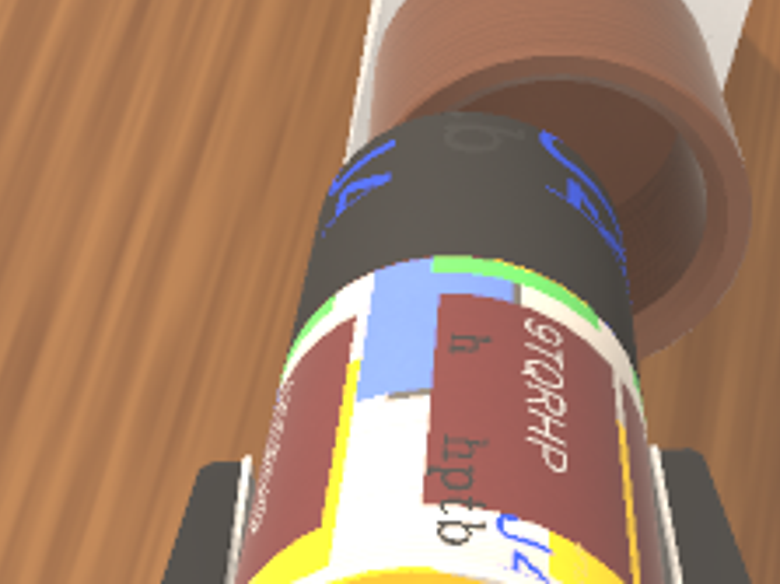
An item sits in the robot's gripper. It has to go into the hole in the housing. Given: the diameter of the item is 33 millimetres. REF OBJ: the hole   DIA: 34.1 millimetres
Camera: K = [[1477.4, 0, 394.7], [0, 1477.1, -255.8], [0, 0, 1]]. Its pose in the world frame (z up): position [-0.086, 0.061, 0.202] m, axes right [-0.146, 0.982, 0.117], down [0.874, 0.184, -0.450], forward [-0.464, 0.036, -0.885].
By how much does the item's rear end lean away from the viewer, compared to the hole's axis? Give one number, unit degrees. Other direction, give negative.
-5

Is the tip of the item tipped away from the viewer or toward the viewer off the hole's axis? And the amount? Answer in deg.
5° away
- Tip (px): (468, 248)

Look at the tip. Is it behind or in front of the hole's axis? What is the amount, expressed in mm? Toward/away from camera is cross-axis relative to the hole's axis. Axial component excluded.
1.6 mm in front

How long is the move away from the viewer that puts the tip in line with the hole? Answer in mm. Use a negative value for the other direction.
+1.6
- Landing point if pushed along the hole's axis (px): (468, 214)
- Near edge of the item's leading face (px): (459, 109)
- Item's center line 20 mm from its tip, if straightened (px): (471, 385)

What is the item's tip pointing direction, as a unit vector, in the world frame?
[-0.68, 0.07, -0.73]

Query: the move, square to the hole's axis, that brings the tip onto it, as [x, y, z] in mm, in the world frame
[-0.6, 9.8, 0.8]
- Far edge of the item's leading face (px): (477, 379)
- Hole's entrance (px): (556, 222)
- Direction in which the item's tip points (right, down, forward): [0.08, -0.25, 0.96]
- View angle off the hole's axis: 37°

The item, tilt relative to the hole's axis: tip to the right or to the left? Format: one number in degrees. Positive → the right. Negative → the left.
+2
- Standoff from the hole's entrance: 5.8 mm

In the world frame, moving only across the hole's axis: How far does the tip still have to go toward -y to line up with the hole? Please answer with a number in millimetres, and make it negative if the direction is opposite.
-9.8
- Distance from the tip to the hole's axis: 9.8 mm
